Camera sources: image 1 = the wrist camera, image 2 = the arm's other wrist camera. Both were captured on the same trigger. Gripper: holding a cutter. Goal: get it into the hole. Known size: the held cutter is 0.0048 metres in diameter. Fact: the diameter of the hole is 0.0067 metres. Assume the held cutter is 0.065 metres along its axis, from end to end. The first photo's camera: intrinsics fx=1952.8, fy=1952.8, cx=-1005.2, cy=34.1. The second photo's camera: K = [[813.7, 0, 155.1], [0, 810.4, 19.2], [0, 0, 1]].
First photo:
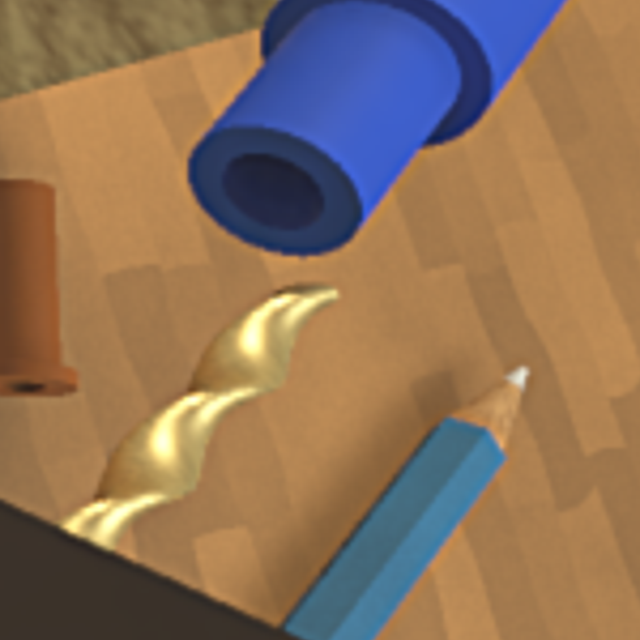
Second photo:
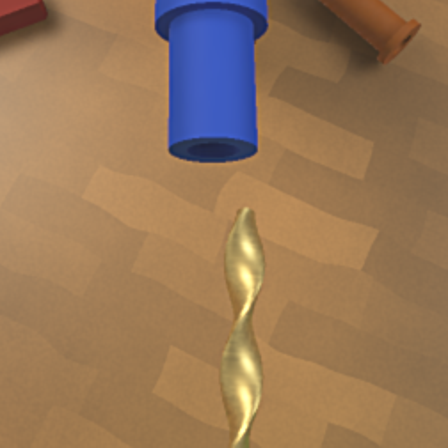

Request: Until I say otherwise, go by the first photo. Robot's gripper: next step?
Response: Swing the cutter's back end 2.9 degrees right, pivoting on its leading end. Move the cutter 5.4 mm left and 1.2 mm away from the camera. Then push it straight in.
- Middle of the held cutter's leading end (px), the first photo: (304, 297)
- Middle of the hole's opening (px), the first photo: (272, 191)
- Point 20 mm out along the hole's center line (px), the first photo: (142, 356)
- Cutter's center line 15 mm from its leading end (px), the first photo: (196, 420)
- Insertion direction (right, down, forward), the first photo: [0.73, -0.52, 0.45]
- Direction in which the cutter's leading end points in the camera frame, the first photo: [0.76, -0.47, 0.44]
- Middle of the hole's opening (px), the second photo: (212, 150)
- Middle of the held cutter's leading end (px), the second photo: (245, 212)
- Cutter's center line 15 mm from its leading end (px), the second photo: (242, 349)
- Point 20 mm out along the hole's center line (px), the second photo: (215, 317)
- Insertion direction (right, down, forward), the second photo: [0.02, -0.90, 0.44]
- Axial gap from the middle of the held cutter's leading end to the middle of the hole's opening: 8.8 mm
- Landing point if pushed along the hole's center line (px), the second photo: (243, 140)
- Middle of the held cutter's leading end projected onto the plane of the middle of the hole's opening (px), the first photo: (358, 225)
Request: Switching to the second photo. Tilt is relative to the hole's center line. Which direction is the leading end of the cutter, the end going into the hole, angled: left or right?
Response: right
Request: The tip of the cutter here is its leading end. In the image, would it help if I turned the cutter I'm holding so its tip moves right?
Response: No
